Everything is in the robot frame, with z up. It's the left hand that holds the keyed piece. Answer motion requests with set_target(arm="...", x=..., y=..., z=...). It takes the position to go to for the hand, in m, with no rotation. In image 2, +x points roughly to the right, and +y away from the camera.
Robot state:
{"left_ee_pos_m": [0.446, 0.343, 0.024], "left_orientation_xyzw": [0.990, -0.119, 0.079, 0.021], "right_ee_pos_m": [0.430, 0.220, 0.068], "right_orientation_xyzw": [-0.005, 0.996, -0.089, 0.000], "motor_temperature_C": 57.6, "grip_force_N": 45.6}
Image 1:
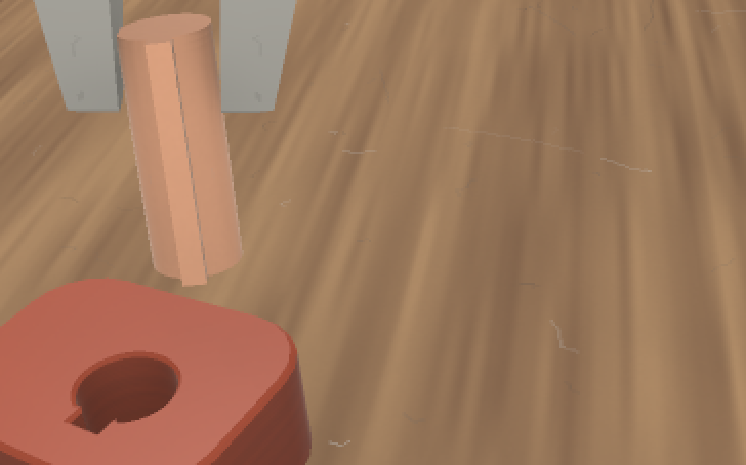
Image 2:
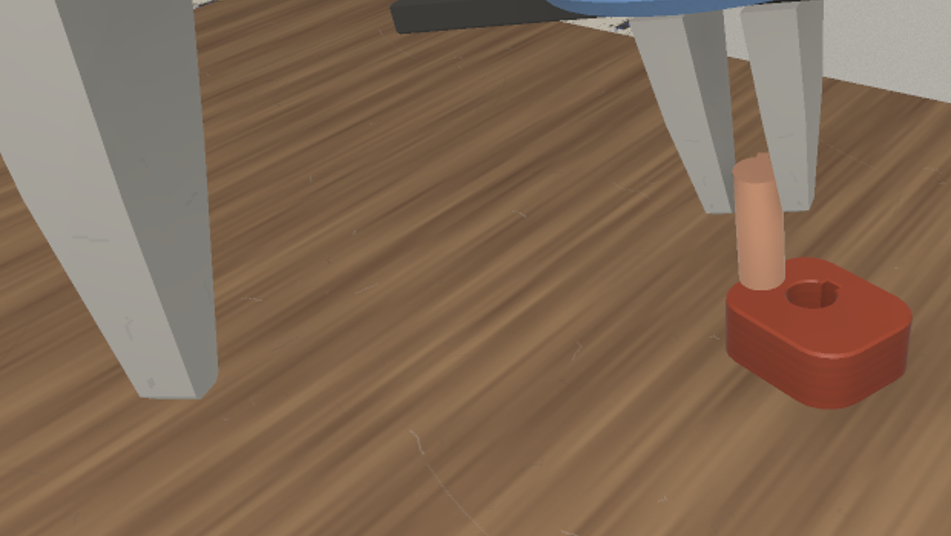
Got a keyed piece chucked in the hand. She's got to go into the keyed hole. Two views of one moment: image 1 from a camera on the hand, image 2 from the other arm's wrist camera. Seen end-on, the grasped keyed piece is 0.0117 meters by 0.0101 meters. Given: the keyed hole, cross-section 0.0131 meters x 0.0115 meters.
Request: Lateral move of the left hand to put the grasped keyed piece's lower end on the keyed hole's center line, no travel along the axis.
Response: set_target(arm="left", x=0.457, y=0.351, z=0.024)
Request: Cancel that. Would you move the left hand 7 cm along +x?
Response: set_target(arm="left", x=0.516, y=0.343, z=0.024)
